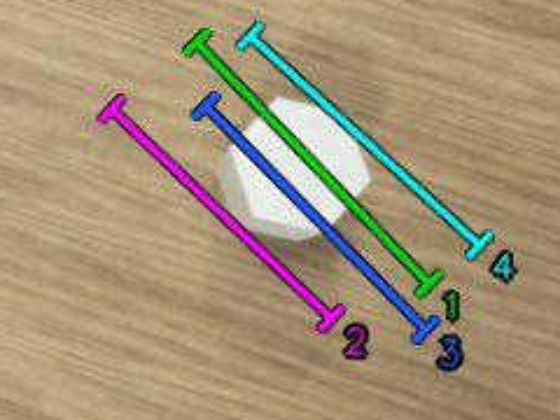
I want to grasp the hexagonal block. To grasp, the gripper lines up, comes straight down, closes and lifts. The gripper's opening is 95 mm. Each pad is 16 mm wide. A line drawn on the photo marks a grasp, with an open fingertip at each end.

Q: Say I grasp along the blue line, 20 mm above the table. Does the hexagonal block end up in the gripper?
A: Yes.
